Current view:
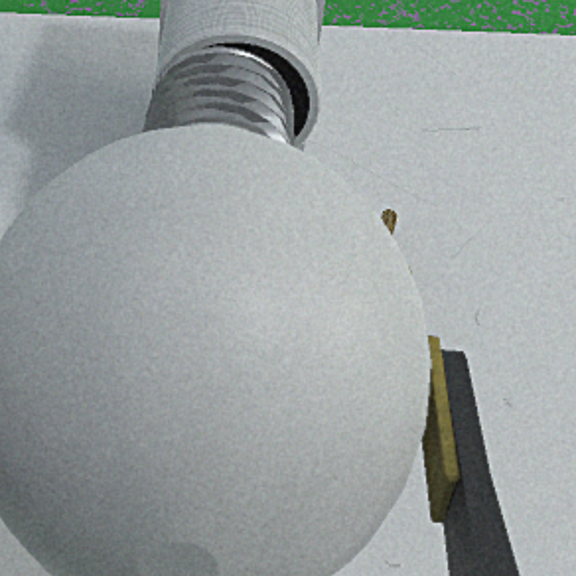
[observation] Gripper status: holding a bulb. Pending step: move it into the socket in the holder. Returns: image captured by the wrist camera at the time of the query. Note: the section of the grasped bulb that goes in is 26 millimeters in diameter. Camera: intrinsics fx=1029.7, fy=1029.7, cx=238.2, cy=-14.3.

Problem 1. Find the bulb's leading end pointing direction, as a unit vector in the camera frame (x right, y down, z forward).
[0.03, -0.42, 0.91]

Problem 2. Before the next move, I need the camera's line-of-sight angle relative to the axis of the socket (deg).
37°

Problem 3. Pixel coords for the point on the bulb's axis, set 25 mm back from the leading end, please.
(213,191)

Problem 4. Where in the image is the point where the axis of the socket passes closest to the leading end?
(235,108)

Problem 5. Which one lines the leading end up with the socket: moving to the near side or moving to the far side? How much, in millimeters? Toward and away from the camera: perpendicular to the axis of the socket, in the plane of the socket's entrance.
far side, 0.1 mm

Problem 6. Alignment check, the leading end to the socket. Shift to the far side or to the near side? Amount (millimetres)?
far side, 0.1 mm

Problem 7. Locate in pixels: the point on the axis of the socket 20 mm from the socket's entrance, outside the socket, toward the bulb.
(230,178)

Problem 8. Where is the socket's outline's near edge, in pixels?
(240,42)

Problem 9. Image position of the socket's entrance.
(235,103)

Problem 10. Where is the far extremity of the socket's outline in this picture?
(231,160)

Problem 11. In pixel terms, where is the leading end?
(221,106)

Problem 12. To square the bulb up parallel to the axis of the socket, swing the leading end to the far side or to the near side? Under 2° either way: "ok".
near side

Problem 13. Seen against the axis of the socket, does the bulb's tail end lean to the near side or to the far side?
near side

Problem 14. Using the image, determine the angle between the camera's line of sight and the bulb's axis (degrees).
32°

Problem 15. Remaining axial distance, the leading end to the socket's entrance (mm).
1.3 mm

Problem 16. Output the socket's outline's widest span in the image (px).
147 px

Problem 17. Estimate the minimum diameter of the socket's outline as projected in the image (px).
118 px
